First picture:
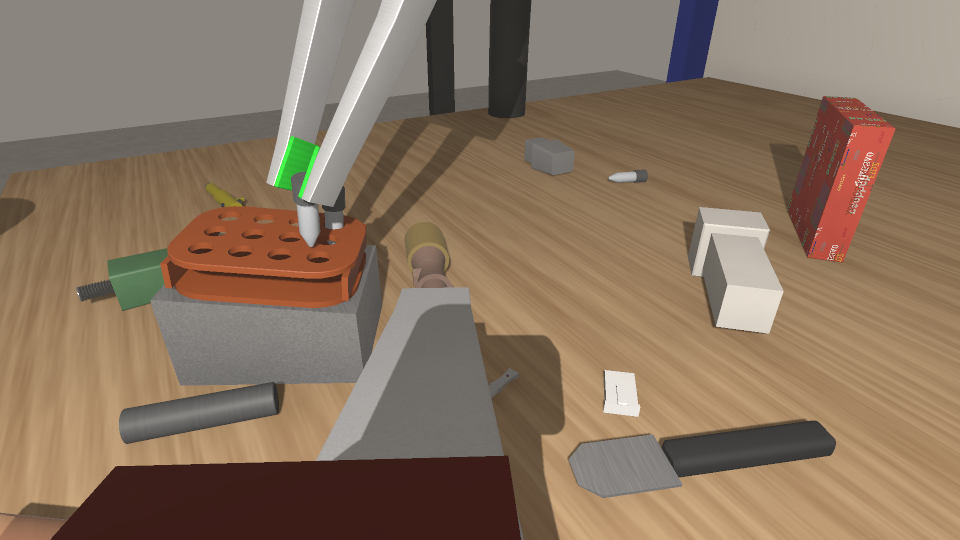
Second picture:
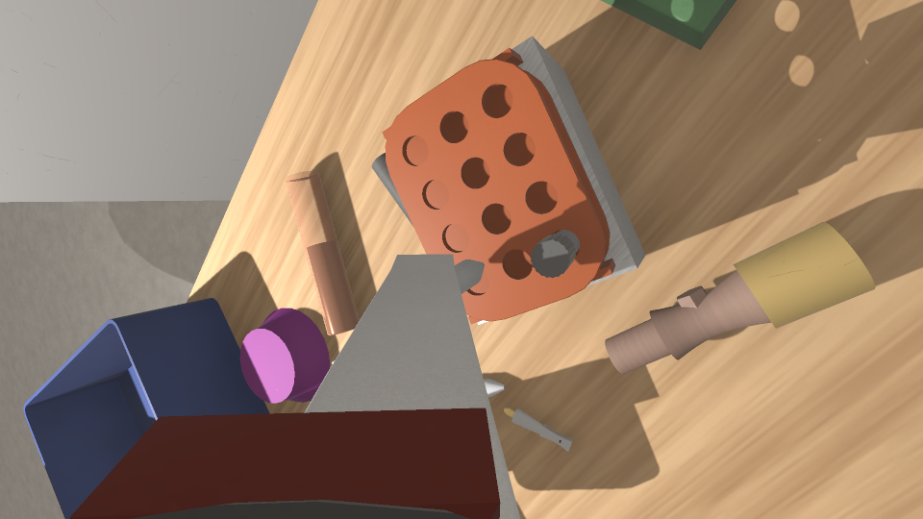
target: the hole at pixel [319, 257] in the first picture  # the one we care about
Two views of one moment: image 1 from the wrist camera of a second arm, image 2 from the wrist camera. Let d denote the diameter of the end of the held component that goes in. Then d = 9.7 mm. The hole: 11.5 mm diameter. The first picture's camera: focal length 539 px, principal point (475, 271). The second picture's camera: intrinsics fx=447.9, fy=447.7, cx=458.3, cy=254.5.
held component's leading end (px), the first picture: (311, 245)
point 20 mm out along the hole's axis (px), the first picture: (317, 219)
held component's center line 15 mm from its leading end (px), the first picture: (308, 220)
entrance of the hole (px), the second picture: (475, 281)
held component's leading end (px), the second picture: (481, 265)
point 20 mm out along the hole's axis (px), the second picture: (454, 296)
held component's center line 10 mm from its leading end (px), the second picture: (468, 273)
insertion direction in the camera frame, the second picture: [0.40, -0.21, 0.89]
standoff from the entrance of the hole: 2.6 mm
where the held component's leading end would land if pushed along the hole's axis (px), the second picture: (484, 263)
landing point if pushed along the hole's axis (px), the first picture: (311, 250)
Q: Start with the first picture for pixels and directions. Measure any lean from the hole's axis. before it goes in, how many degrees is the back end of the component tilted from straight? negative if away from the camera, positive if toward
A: +9°
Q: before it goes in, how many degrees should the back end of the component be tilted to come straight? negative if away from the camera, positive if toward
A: -9°
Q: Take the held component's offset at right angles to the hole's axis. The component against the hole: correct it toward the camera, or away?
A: toward the camera
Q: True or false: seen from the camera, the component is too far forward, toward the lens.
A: False
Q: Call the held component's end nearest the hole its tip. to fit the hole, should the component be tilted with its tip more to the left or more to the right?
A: left
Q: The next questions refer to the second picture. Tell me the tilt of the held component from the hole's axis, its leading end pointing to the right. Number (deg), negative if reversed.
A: 8
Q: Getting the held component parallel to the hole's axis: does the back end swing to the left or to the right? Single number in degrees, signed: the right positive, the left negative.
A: 8
